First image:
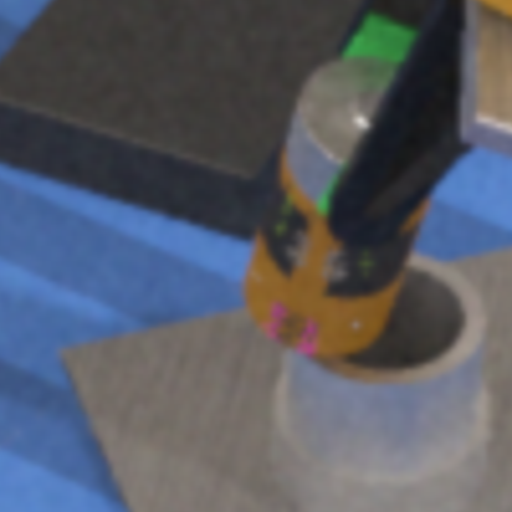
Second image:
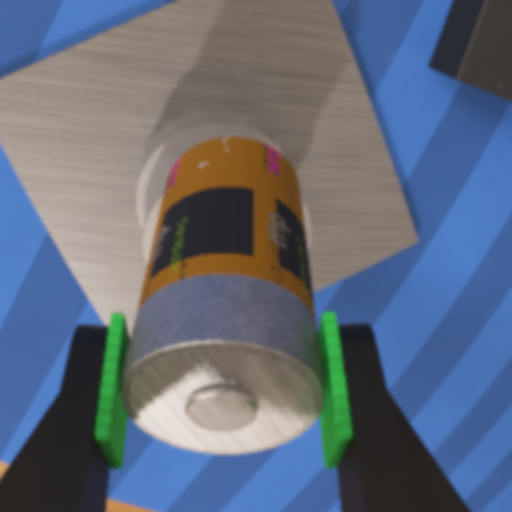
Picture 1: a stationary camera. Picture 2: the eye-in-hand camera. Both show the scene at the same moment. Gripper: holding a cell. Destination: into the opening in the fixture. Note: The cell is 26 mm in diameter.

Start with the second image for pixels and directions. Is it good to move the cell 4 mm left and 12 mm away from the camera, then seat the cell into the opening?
Not yet. Tilt the cell's rear end 11 degrees right and 9 degrees towards the camera, pivoting on its tip. Then make that move, and slide it straight in.
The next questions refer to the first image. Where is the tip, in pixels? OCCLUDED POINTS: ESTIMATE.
(315, 297)
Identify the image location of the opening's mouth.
(386, 316)
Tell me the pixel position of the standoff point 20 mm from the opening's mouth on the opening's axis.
(390, 230)
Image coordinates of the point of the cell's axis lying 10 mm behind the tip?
(327, 263)
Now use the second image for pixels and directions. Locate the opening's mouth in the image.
(228, 243)
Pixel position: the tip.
(232, 193)
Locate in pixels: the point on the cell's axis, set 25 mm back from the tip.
(228, 280)
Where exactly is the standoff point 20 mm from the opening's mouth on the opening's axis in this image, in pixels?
(242, 294)
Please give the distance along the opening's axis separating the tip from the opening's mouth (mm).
3 mm
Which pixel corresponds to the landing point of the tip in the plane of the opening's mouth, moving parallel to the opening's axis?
(230, 188)
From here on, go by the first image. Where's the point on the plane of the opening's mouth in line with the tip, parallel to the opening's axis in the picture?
(315, 310)
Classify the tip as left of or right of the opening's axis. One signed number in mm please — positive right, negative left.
-12
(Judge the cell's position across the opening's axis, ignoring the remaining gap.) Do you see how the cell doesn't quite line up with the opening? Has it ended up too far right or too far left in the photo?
It's ended up too far left.
